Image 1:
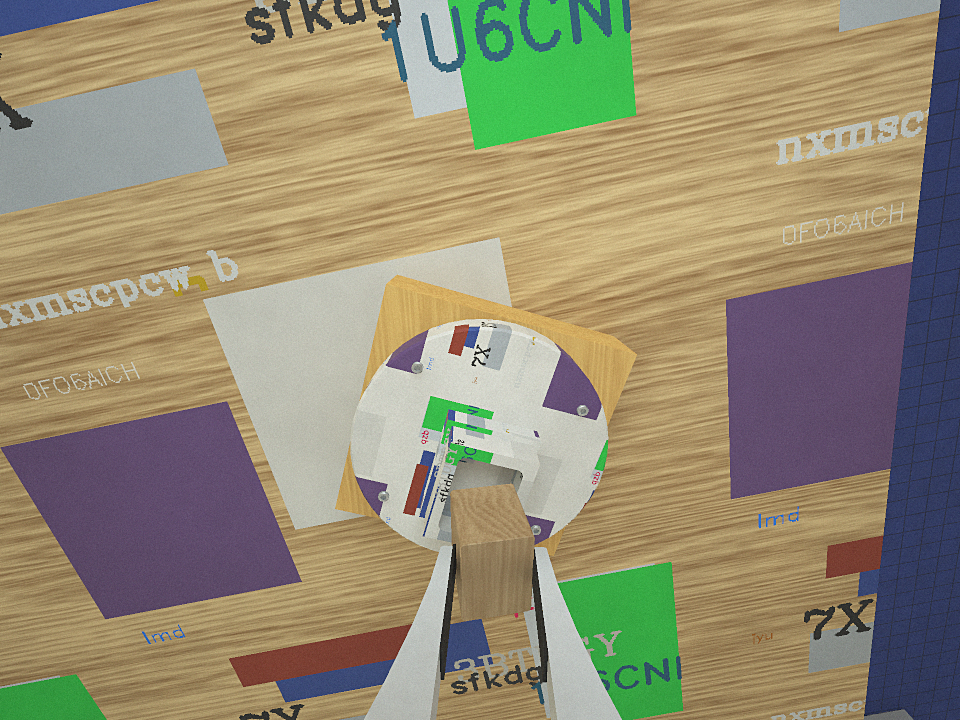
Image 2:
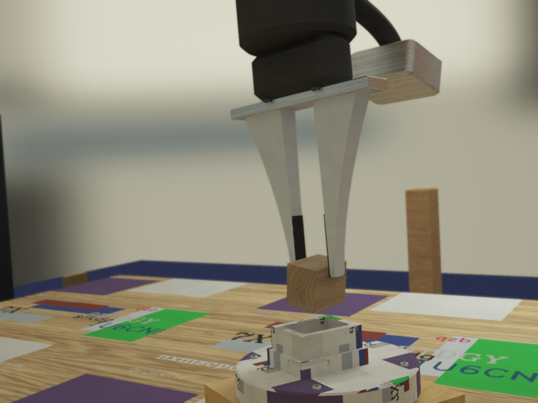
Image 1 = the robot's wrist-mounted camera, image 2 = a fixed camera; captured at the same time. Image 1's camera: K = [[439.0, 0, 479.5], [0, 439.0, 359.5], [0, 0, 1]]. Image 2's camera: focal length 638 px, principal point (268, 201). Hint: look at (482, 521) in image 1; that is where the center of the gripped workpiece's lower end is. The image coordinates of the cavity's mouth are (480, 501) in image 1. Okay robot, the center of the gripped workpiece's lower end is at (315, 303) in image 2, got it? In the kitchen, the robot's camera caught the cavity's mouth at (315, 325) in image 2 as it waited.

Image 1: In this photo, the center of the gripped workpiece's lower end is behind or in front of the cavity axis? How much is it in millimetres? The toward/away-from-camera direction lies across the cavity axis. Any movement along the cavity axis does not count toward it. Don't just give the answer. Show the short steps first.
Image 1: leading end at (482, 521), cavity at (480, 501)
Image 2: leading end at (315, 303), cavity at (315, 325)
Let g be the gap along the axis, d the offset away from image 1's camera, and s the offset to the right in image 1
s ≈ 0.3 mm
In image 1 it looks 6.3 mm out along the axis: 0.58 g + 0.81 d = 6.3
In image 2 it looks 11.8 mm out along the axis: 0.97 g - 0.19 d - 0.15 s = 11.8
Solving: g = 12.0 mm, d = -0.8 mm
Answer: in front, 0.8 mm

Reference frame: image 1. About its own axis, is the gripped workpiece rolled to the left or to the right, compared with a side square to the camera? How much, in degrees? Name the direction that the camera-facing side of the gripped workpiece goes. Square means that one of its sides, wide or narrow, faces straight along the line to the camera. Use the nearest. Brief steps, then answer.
Across its leading end, its midline runs from (451, 525) to (512, 518)
Square to the camera, that would run from (451, 530) to (512, 512)
So it's rolled about 12° to the right
Answer: right, 12 degrees

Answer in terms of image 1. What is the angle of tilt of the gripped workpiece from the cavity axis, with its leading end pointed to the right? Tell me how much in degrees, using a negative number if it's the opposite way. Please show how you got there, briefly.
Leading end at (482, 521)
20 mm back along its center line: (495, 571)
If it were straight, that would be at (485, 569)
The difference has a component of 9.8 px to the right
At about 3.63 px/mm, that's 9.8 / 3.63 = 2.7 mm
Its tail end leans asin(2.7 / 20) = 8° that way, so its leading end points to the left
Answer: -8

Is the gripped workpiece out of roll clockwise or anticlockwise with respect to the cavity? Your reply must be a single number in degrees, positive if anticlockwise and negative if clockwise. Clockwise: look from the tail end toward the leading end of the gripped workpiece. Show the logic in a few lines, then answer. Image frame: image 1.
Across its leading end, its midline runs from (451, 525) to (512, 518)
Matched to the cavity, that would run from (452, 518) to (511, 525)
So it's rolled about 17° anticlockwise
Answer: +17

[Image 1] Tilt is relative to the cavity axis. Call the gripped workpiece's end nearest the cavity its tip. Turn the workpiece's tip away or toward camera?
away
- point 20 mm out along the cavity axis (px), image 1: (482, 541)
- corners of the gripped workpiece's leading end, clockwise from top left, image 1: (449, 489), (513, 482), (511, 550), (452, 559)
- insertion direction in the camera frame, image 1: [-0.04, -0.31, 0.95]
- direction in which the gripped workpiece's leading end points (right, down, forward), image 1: [-0.18, -0.35, 0.92]
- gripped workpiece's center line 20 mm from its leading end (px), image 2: (316, 267)
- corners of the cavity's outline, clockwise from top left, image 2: (280, 325), (326, 317), (350, 324), (303, 334)
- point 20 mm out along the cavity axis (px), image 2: (313, 288)
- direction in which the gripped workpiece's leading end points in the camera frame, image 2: [-0.01, 0.98, 0.18]
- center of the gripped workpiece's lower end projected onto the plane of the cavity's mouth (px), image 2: (317, 324)
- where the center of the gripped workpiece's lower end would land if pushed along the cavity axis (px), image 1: (480, 498)

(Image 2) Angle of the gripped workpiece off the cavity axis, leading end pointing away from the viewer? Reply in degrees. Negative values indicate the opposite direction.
+7
